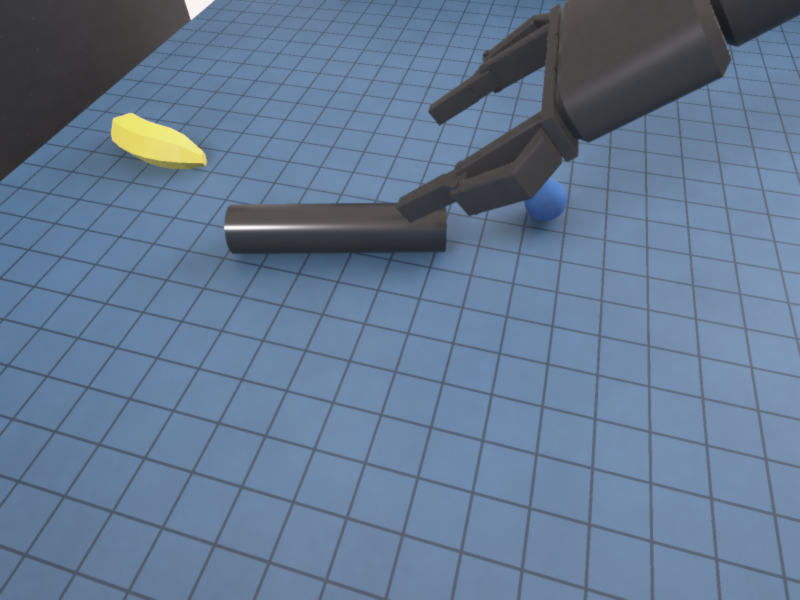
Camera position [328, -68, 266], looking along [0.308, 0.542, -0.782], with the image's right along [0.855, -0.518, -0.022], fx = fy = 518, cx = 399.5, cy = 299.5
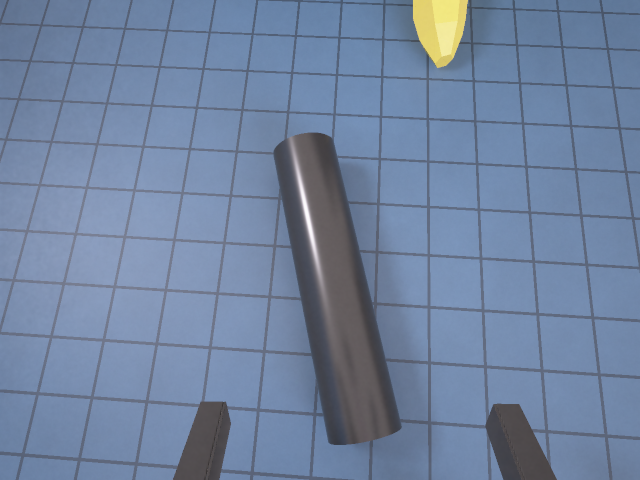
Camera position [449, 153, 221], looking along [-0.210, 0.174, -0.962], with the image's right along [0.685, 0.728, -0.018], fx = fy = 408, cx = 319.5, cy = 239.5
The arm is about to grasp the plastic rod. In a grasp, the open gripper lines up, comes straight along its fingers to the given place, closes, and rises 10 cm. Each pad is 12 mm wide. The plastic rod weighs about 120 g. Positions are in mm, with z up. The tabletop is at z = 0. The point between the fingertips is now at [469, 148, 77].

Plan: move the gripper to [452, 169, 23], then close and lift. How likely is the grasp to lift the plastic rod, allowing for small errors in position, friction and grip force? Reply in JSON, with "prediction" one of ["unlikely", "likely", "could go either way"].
{"prediction": "likely"}

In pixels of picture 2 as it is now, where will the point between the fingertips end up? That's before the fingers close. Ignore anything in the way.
[355, 336]

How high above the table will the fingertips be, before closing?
23 mm

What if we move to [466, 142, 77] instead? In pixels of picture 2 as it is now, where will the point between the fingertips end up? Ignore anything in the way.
[338, 420]

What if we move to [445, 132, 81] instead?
[271, 392]
